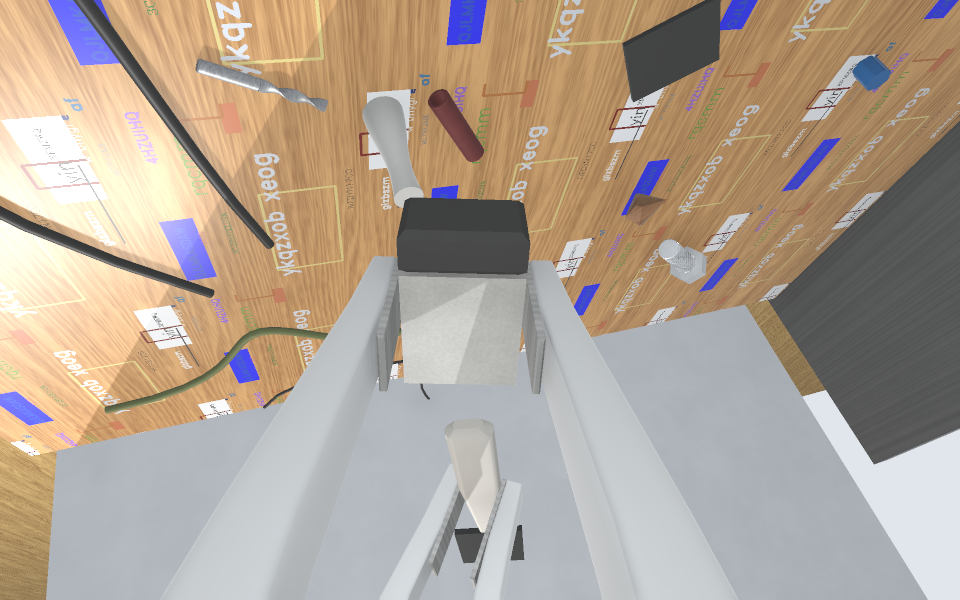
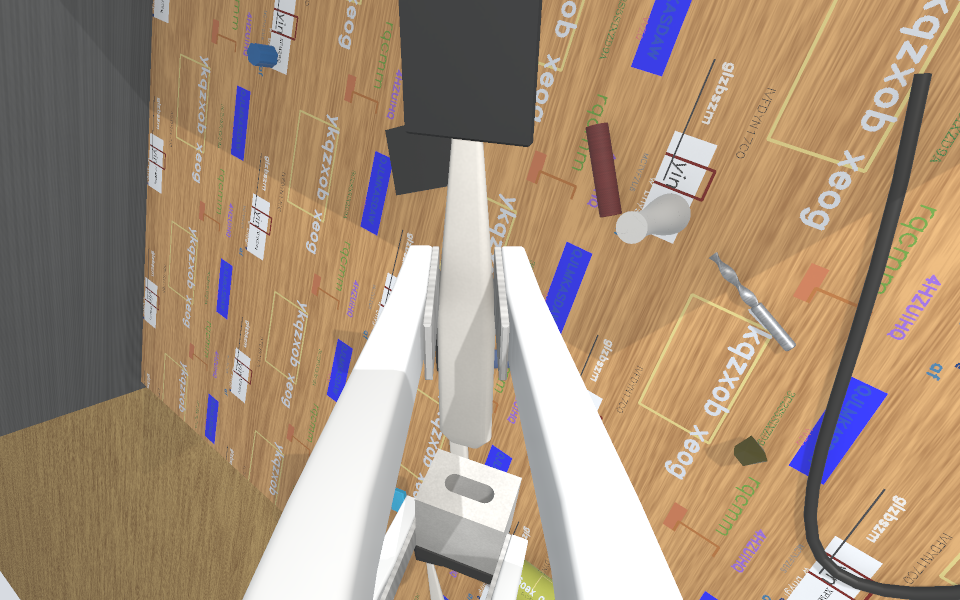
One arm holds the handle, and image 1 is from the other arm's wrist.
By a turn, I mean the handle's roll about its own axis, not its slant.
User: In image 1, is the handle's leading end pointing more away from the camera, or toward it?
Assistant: toward
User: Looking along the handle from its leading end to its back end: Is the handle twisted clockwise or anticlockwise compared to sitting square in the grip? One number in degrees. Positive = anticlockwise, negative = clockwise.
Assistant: 21
